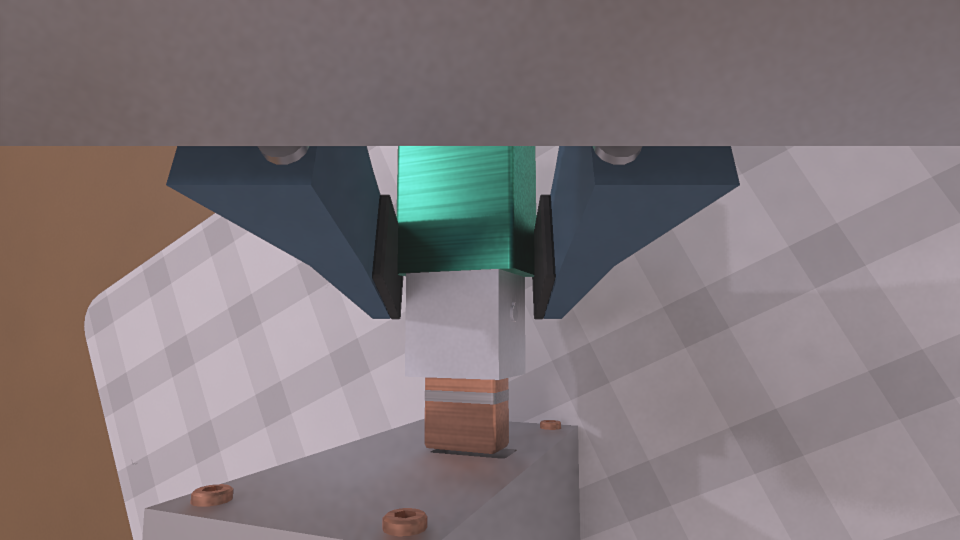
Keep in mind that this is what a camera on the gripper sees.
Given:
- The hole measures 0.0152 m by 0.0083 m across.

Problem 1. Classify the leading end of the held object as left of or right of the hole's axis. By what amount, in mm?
1 mm left
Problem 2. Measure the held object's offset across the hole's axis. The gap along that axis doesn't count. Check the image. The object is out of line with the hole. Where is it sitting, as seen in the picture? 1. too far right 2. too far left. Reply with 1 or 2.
2
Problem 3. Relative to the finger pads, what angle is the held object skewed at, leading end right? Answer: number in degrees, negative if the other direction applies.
0
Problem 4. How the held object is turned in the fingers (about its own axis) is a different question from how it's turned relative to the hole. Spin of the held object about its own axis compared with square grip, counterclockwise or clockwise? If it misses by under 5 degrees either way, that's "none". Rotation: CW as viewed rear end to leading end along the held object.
Clockwise
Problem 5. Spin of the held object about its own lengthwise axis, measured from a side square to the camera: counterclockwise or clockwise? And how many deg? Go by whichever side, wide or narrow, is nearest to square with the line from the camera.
24 degrees clockwise
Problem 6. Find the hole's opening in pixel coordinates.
[473, 450]
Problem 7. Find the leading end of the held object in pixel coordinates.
[466, 447]
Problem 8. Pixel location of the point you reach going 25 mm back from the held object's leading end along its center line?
[467, 317]
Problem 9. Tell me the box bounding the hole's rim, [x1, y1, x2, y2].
[428, 444, 518, 458]
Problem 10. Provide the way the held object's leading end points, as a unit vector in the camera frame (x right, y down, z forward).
[0.00, 0.99, -0.12]
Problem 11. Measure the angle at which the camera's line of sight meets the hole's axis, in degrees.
78
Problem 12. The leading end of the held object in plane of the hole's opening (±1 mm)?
Yes
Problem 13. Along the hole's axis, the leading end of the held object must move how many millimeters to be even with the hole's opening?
1 mm
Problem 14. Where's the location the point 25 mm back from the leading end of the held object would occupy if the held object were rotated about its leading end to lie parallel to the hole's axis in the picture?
[467, 317]
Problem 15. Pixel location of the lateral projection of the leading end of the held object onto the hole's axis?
[474, 448]
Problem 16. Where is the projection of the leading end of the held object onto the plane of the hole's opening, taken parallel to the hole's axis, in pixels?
[466, 449]
